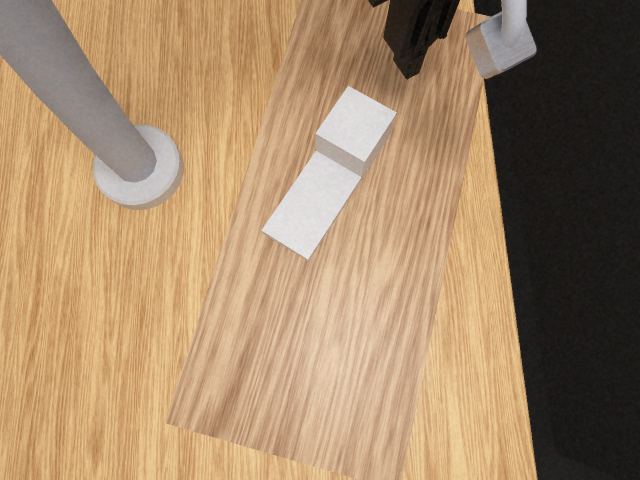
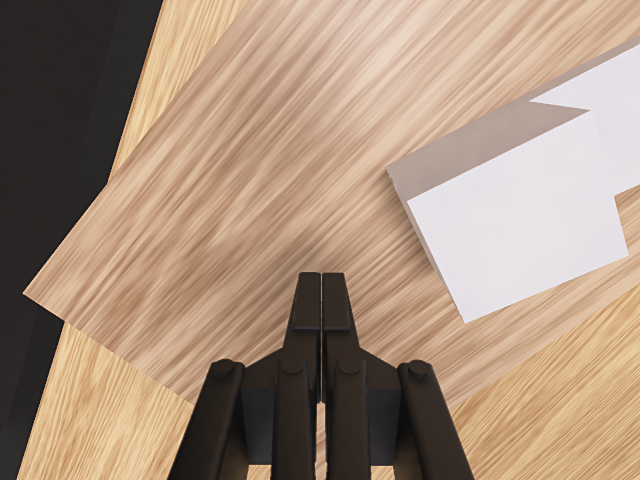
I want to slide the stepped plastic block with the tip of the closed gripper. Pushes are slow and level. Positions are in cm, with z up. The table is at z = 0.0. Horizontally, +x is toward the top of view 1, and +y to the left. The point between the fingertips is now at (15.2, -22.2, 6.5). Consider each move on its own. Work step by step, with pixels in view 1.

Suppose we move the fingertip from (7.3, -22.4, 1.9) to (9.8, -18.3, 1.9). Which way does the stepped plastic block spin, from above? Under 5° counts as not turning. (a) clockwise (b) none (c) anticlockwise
Center of mass: (342, 155)
Path: (403, 160) to (363, 138)
Looking along the push, its line passes 2.9 cm right of the center of mass.
Pushing on the right turns it counterclockwise.
Answer: c

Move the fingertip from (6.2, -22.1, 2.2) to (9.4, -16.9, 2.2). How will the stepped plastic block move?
Center of mass: (342, 155)
Path: (401, 169) to (350, 140)
Looking along the push, its line passes 1.8 cm right of the center of mass.
Pushing on the right turns it counterclockwise.
Answer: It slides, and turns counterclockwise by about 25° (seen from above).

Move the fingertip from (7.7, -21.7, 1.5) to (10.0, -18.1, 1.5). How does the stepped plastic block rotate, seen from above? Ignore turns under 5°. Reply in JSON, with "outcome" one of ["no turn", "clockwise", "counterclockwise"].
Center of mass: (342, 155)
Path: (396, 158) to (361, 138)
Looking along the push, its line passes 2.9 cm right of the center of mass.
Pushing on the right turns it counterclockwise.
Answer: {"outcome": "counterclockwise"}
